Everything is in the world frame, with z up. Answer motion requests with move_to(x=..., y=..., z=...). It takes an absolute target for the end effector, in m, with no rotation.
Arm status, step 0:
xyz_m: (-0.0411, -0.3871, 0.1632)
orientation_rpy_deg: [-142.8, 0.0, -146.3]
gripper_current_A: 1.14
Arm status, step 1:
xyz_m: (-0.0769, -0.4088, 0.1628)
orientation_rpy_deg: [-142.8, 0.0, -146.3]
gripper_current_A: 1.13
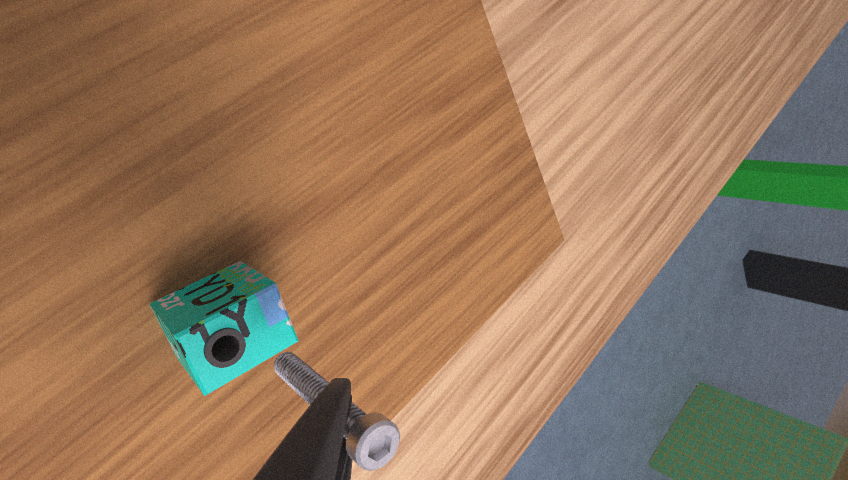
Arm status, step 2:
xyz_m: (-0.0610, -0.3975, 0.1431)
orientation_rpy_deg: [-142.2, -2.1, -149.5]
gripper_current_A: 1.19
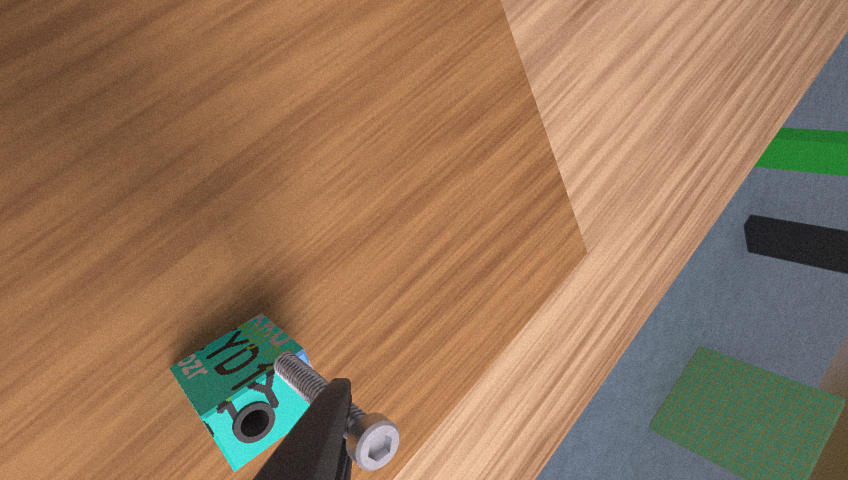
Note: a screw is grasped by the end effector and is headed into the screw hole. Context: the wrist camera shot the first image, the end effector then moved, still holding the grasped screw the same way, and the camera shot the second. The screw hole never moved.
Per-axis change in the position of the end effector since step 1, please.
(0.0159, 0.0113, -0.0197)
